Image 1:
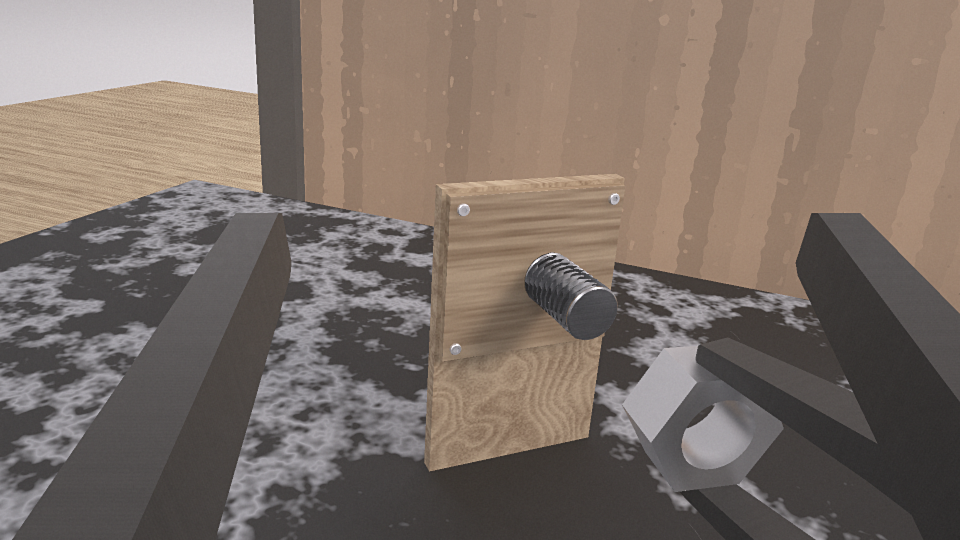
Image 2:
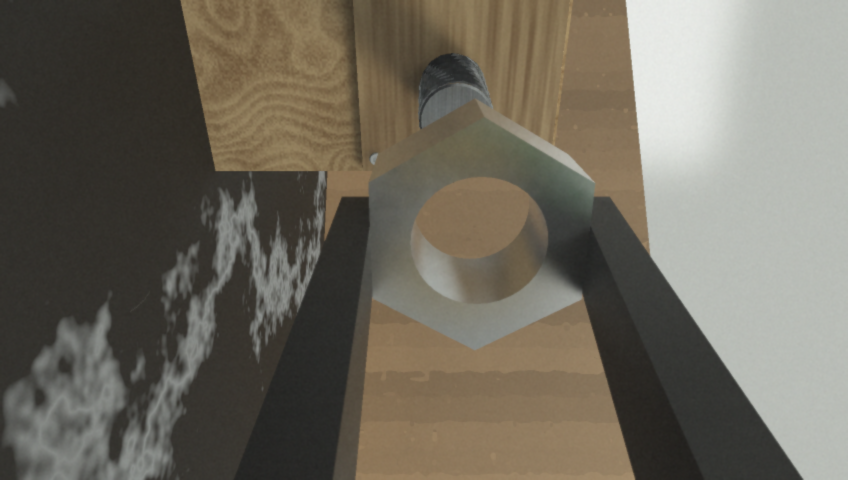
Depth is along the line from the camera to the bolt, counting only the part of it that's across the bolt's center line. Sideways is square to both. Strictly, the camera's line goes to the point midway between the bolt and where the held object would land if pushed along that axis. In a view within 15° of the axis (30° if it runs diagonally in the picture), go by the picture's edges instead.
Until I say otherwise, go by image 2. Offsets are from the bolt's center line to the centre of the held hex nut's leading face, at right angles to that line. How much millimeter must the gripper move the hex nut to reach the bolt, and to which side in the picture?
0.6 mm to the left
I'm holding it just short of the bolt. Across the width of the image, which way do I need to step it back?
To the left.
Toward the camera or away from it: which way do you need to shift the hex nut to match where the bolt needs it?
Away
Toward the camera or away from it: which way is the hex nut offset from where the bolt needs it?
Toward
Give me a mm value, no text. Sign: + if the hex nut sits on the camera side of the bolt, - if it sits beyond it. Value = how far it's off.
3.6
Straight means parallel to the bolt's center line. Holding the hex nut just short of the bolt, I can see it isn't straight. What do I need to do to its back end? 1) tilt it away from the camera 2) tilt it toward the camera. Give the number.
1
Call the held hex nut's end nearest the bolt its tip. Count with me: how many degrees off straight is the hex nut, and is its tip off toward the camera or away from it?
9 degrees, away from the camera.
